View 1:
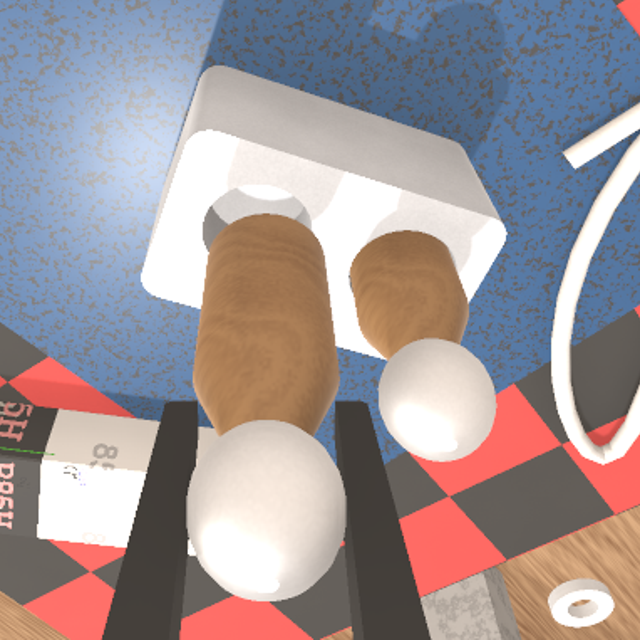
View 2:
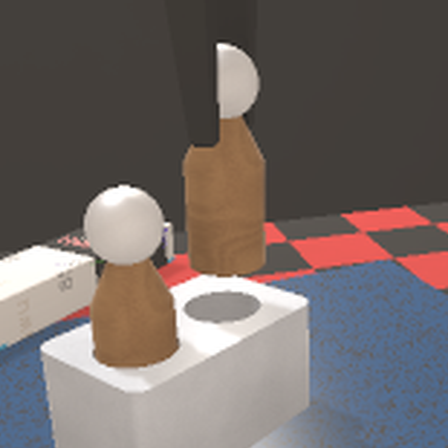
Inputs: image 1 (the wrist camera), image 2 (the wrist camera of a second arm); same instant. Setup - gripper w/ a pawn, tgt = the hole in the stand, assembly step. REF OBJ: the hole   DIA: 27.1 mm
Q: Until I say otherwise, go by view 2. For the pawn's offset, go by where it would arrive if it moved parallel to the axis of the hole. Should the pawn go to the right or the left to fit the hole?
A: It should go to the left.
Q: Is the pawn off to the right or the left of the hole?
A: It's off to the right.
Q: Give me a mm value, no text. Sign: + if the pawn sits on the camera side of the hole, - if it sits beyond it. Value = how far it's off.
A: 3.6
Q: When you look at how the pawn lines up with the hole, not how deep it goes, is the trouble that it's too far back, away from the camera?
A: No
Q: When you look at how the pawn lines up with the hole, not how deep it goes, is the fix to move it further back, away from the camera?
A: Yes
